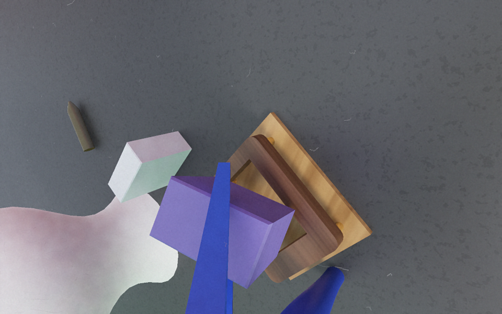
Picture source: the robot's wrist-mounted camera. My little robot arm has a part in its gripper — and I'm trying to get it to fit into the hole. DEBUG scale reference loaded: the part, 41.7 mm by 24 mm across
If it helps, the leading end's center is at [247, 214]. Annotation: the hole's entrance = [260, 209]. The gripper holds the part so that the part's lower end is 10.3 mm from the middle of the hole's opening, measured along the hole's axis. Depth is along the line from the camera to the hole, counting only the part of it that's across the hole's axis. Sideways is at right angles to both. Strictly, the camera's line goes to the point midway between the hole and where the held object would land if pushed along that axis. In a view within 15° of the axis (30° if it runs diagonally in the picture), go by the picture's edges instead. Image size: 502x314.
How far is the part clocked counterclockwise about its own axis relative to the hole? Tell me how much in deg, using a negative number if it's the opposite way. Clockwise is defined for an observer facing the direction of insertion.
30

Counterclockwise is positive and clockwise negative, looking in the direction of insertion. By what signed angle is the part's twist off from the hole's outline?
+30°

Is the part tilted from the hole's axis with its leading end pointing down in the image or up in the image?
Down

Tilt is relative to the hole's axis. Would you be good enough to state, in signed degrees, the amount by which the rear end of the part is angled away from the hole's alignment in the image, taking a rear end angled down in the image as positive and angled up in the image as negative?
-4°

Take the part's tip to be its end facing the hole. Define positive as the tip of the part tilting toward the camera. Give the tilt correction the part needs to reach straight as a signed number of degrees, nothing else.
25

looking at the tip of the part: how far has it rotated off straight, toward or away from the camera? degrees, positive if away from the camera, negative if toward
+25°
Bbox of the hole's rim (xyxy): [220, 158, 307, 258]
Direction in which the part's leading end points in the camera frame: [0.30, 0.06, 0.95]
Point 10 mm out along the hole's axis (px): [249, 216]
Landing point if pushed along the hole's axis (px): [259, 207]
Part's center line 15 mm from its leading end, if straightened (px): [228, 227]
